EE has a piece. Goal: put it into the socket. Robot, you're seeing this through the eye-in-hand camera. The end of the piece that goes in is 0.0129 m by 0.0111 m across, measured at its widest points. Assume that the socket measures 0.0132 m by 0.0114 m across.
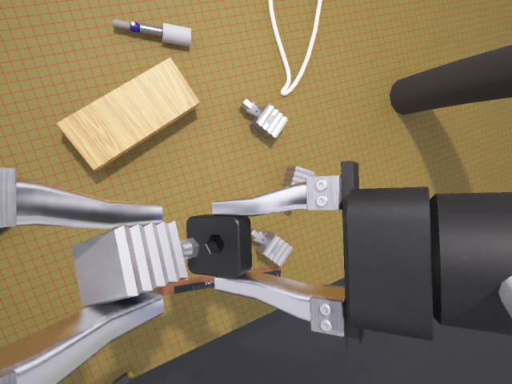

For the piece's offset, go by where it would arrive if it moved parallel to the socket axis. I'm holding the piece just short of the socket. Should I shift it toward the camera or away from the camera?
I should shift it toward the camera.

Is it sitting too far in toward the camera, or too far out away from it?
Too far out away from it

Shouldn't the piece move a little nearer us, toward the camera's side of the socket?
Yes

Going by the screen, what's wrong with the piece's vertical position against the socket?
It's high

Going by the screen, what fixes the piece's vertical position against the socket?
Bring it lower

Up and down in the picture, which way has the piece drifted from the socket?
Up

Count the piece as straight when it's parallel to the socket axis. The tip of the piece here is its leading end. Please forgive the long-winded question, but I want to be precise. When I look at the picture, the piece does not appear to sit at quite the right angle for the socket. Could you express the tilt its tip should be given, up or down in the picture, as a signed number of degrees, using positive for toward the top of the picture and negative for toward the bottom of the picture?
+2°

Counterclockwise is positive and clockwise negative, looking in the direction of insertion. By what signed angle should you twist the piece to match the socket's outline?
-16°

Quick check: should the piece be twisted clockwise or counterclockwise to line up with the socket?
clockwise

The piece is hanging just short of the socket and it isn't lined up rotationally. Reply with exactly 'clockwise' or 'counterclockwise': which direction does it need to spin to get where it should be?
clockwise
